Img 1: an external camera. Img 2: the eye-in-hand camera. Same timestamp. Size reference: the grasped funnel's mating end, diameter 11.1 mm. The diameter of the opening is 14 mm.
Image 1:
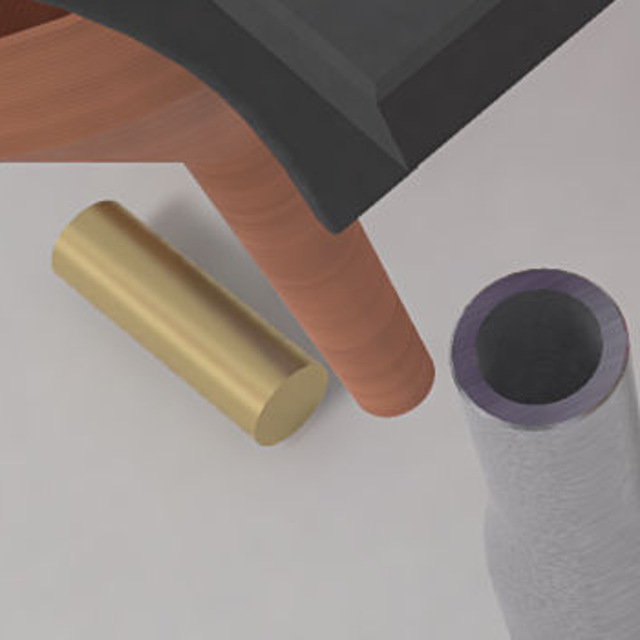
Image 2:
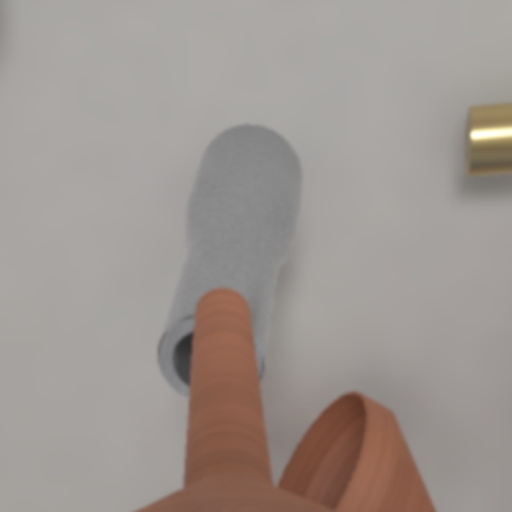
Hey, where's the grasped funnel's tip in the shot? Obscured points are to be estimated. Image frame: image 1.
(393, 379)
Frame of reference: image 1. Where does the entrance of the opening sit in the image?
(538, 346)
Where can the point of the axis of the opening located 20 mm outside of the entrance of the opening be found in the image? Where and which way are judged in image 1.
(518, 256)
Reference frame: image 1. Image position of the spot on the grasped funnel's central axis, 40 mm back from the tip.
(259, 162)
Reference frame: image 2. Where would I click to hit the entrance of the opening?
(210, 362)
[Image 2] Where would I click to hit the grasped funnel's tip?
(222, 314)
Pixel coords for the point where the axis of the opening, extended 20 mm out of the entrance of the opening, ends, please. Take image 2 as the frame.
(195, 432)
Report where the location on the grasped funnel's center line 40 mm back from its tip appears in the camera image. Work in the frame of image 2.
(227, 466)
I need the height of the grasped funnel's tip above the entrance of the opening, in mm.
9.0 mm
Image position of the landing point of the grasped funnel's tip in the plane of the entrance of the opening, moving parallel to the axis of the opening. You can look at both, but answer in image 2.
(228, 285)
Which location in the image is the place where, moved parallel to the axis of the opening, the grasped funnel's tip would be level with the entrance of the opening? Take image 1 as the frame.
(406, 415)
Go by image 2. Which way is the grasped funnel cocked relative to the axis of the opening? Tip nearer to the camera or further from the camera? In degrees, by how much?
further, 5.4°
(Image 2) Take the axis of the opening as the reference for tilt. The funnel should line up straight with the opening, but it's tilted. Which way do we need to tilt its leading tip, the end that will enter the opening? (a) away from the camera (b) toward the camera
b
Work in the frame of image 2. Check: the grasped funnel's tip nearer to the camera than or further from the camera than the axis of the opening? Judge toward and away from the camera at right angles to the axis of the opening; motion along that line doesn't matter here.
nearer
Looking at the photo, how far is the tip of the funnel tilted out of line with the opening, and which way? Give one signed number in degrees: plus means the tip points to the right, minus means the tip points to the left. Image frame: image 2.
-6.6°
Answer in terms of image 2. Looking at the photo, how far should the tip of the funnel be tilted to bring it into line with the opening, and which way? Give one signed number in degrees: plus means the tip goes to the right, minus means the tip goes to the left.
6.6°
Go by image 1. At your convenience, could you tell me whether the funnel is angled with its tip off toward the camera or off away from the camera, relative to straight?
Toward
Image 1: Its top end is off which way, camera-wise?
Away from the camera.
